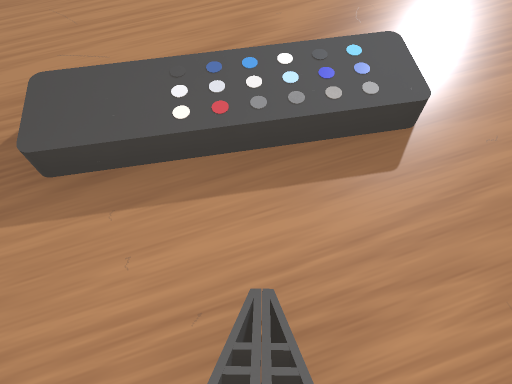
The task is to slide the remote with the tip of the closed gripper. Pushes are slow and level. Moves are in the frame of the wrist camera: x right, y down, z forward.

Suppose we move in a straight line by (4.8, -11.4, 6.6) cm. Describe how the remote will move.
It slides, and turns counterclockwise by about 30° (seen from above).
